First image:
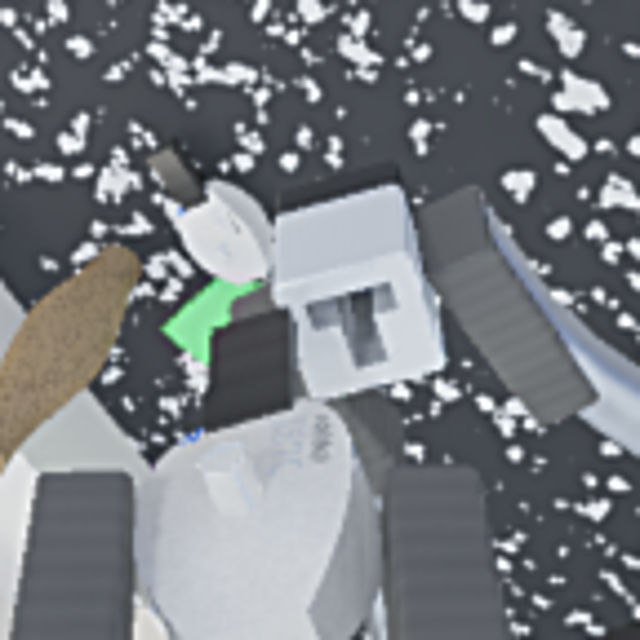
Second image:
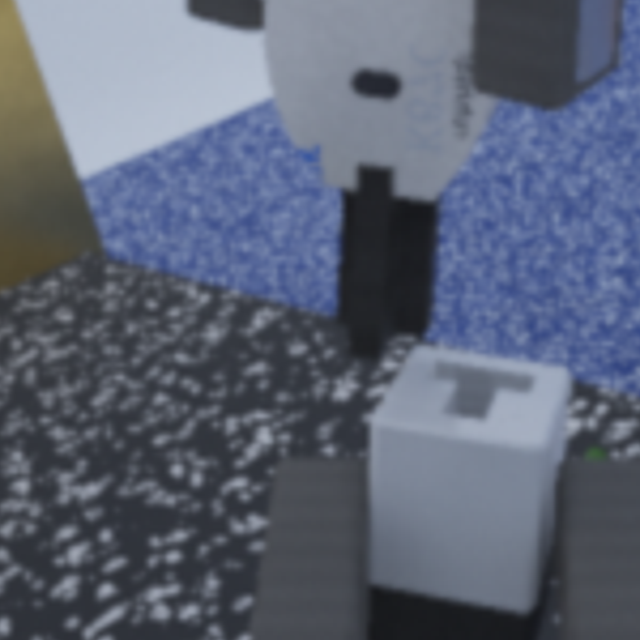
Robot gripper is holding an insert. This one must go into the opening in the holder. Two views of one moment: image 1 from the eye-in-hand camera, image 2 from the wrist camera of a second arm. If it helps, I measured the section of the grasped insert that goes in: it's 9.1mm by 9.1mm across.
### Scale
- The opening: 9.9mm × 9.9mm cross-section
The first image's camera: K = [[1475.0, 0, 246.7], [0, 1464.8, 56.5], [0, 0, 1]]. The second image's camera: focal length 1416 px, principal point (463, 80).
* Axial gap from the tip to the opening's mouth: 0.0026 m
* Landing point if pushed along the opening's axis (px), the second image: (375, 363)
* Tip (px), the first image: (263, 348)
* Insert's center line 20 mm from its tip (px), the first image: (261, 458)
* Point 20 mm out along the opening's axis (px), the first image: (366, 437)
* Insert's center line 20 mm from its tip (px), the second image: (387, 139)
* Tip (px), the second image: (376, 338)
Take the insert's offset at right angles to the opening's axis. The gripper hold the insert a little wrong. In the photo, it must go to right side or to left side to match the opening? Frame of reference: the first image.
Right side
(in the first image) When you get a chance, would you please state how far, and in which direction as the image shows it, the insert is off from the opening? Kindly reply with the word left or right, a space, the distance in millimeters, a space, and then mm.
left 10.6 mm
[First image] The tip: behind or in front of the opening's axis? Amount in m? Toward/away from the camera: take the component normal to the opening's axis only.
0.0008 m behind
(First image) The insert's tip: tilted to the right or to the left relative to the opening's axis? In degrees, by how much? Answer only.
1° left
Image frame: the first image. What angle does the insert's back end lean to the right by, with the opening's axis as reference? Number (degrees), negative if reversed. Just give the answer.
1
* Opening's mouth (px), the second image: (475, 391)
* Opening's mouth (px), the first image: (359, 329)
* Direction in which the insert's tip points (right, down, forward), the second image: [-0.07, 0.96, 0.27]
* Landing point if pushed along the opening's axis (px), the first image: (264, 335)
